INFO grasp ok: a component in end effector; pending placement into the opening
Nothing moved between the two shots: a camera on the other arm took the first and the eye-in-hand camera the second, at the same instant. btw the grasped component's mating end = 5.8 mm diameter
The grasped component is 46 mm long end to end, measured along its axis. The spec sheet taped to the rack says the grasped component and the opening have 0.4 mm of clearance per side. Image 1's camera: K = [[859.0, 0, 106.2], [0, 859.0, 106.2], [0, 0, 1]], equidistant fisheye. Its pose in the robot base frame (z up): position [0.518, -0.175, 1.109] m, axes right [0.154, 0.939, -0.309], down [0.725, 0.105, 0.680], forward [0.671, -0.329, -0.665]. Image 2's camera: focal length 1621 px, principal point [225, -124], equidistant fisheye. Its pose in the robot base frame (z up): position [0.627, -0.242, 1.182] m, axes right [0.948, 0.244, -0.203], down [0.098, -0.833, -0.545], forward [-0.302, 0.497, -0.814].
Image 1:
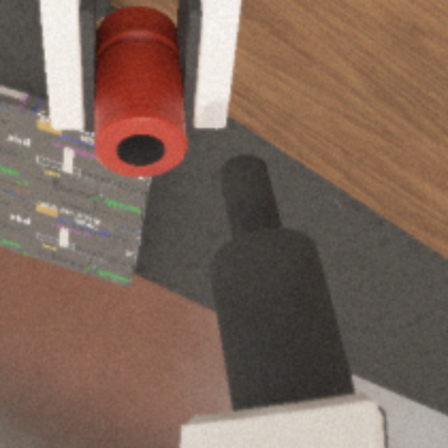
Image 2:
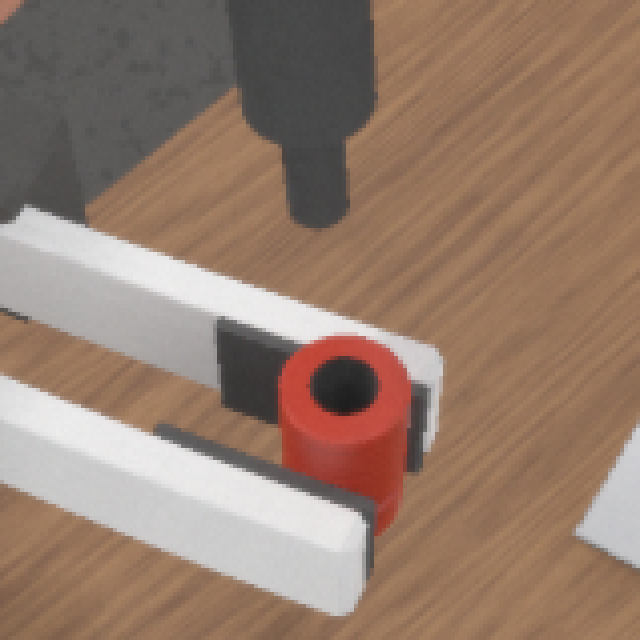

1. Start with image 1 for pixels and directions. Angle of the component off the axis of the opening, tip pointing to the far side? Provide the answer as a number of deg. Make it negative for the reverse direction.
4

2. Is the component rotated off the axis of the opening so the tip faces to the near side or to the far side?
far side

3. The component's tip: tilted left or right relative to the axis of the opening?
left

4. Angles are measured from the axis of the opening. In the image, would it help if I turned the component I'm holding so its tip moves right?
Yes

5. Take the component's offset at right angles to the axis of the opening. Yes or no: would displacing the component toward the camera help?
No
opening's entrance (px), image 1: [140, 150]
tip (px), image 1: [242, 170]
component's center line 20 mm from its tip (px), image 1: [274, 309]
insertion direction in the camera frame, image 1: [0.00, -0.73, 0.68]
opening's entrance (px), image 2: [344, 385]
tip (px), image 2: [318, 207]
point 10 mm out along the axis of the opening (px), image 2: [345, 327]
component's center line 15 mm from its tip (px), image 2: [308, 91]
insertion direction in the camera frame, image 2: [0.05, 0.76, 0.65]
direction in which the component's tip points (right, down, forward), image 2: [0.10, 0.81, 0.57]
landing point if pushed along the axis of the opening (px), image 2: [319, 267]
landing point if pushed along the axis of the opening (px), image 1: [234, 111]
